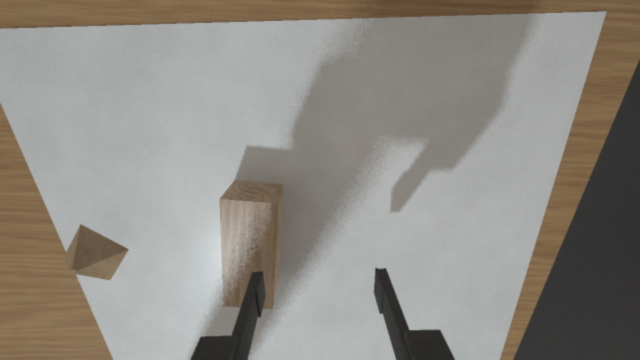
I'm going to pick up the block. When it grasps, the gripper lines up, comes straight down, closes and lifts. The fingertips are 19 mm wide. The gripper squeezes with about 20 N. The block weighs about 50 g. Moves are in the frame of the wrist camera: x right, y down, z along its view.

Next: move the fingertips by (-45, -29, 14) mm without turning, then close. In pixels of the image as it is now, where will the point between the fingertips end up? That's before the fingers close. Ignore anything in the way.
(251, 228)

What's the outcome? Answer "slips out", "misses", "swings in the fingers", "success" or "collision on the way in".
success

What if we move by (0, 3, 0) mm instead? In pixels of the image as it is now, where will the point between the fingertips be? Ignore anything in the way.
(319, 286)

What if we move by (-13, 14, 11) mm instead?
(298, 296)

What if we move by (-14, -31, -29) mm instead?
(290, 240)

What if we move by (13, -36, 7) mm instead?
(340, 220)

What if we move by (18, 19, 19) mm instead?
(346, 298)
